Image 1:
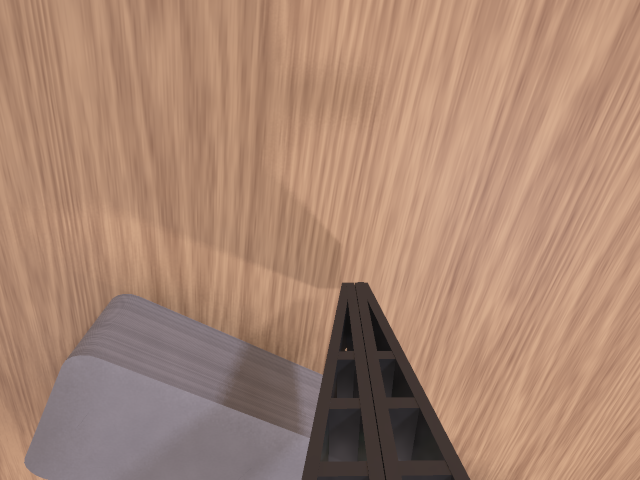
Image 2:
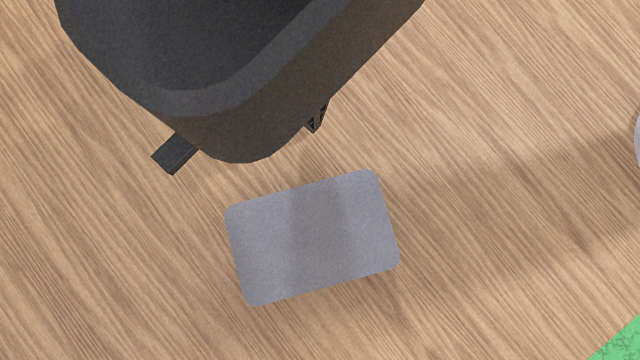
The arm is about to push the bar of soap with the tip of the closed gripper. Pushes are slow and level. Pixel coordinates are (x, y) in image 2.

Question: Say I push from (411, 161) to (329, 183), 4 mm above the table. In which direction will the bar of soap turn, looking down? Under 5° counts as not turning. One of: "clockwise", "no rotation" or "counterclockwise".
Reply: counterclockwise
